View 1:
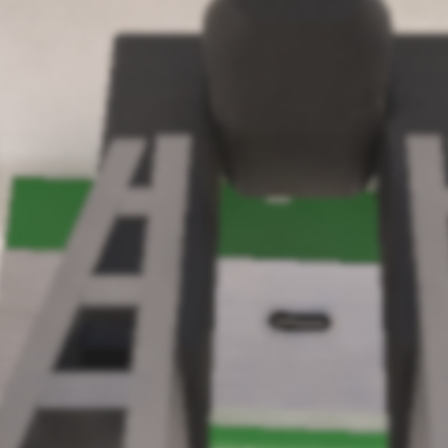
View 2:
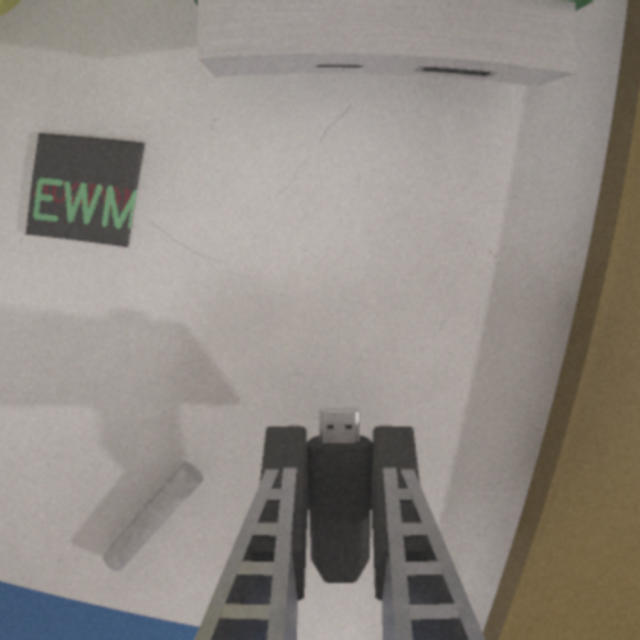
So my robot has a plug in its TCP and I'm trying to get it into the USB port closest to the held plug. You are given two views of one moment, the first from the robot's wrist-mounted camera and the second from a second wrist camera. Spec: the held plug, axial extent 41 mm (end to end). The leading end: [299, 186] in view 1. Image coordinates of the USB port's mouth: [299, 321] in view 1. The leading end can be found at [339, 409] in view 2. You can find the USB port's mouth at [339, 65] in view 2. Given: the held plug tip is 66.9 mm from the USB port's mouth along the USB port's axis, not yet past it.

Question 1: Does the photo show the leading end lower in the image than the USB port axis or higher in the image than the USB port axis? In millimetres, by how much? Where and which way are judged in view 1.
lower, 3.0 mm
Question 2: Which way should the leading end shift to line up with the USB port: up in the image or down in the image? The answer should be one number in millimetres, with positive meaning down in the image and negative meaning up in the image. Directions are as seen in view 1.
-3.0
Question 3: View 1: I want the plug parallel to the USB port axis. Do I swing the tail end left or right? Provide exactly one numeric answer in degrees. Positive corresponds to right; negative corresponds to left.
0
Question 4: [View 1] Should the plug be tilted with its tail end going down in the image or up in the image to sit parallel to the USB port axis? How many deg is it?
0°
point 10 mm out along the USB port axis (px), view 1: [299, 303]
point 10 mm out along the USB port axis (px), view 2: [339, 117]
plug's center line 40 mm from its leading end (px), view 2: [340, 572]
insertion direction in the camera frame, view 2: [0.00, -0.90, -0.43]
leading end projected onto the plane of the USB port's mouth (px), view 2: [339, 63]
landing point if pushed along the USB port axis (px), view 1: [299, 344]
